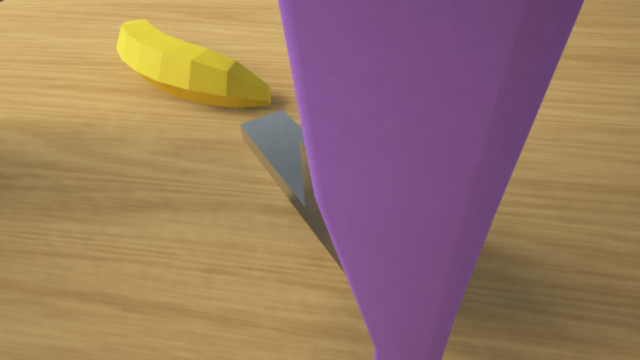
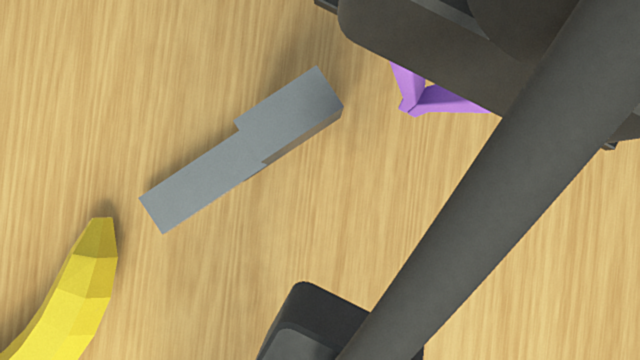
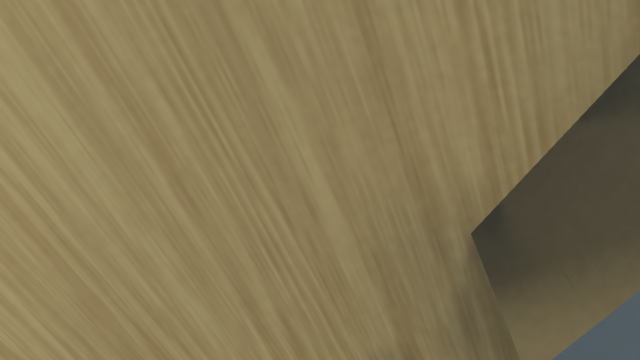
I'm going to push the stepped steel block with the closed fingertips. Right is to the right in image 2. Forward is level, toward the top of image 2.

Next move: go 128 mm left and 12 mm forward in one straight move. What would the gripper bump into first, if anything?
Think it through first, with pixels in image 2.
Path of the gripper's tip: [411, 104] to [174, 82]
Height above the table: 31 mm to 31 mm
After 33 mm, a finger hits the stepped steel block at [336, 94].
Answer: The stepped steel block
